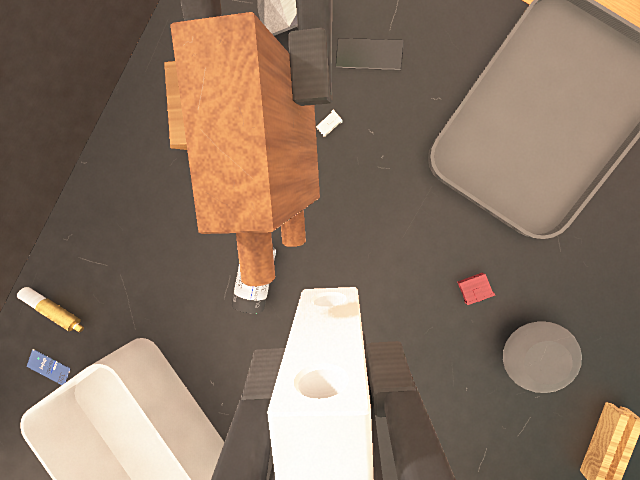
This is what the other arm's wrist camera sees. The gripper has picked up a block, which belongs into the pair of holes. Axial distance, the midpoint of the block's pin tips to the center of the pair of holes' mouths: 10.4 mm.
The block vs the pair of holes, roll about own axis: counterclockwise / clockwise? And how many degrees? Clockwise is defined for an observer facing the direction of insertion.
6 deg clockwise
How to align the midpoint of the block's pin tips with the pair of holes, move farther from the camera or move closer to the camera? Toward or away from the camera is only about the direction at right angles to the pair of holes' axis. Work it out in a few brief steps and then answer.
Leading end at (279, 259), pair of holes at (325, 330)
Gap along the axis ≈ 10.4 mm
Pushed straight in, it lands at (283, 297)
Its miss has a component of 37.3 px farther from the camera
Scale that way ≈ 1.84 px/mm
Offset = 37.3 / 1.84 = 20.3 mm
Answer: Closer
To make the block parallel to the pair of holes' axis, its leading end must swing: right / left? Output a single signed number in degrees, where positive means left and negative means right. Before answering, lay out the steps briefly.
Leading end at (279, 259)
30 mm back along its center line: (269, 140)
If it were straight, that would be at (267, 140)
The difference has a component of 1.2 px right
At about 4.19 px/mm, that's 1.2 / 4.19 = 0.3 mm
Its back end leans asin(0.3 / 30) = 1° that way, so its leading end points left
Answer: -1
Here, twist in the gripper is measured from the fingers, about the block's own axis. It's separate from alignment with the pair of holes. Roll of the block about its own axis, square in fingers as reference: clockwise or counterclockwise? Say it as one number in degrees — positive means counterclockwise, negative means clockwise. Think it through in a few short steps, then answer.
Across its leading end, its midline runs from (266, 259) to (292, 259)
Square in the fingers, that would run from (266, 259) to (292, 259)
So it's rolled about 0°
Answer: 0
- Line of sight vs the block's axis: 74 deg
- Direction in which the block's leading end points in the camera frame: [0.06, 0.98, 0.21]
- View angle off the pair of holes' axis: 61 deg
